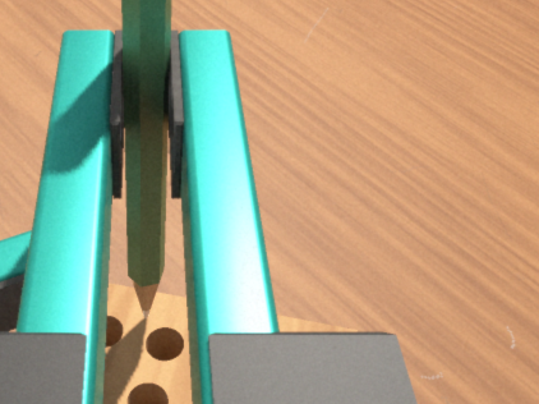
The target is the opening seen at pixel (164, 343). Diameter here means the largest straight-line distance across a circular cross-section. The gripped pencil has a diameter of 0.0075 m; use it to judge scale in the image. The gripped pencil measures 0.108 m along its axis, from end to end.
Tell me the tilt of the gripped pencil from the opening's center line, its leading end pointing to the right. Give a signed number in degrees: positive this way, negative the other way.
-3

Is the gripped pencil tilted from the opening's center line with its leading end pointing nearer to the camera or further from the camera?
Further

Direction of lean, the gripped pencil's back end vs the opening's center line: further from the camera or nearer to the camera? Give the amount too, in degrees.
Nearer, 3°

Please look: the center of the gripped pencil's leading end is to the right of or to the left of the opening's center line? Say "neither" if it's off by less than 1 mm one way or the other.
Left

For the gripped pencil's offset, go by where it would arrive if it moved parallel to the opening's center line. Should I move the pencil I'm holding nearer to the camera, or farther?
I should move it nearer.

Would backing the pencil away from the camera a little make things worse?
Yes
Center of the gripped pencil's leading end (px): (146,317)
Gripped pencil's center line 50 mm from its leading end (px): (146,143)
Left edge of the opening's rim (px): (145,345)
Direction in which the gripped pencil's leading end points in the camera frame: [0.00, 0.78, 0.63]

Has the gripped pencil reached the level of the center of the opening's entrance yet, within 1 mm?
Yes
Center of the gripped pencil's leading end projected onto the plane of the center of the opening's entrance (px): (146,317)
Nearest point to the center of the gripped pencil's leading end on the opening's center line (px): (164,343)
